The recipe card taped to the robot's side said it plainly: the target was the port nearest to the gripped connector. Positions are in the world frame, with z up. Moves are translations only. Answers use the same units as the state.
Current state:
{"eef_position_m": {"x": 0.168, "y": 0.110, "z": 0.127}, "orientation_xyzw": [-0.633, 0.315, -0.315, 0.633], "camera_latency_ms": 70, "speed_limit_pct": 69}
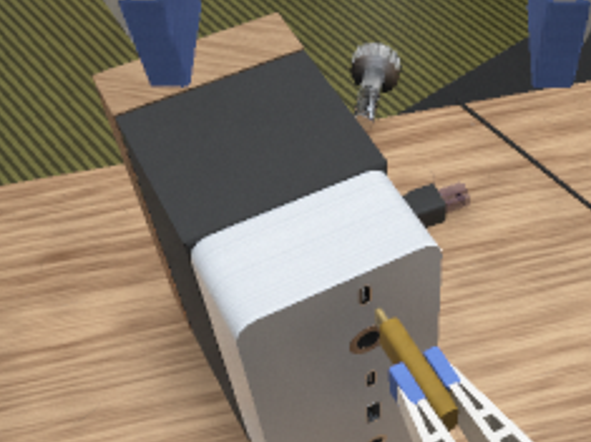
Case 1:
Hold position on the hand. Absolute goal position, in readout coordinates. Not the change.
{"x": 0.168, "y": 0.110, "z": 0.127}
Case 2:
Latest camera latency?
70 ms
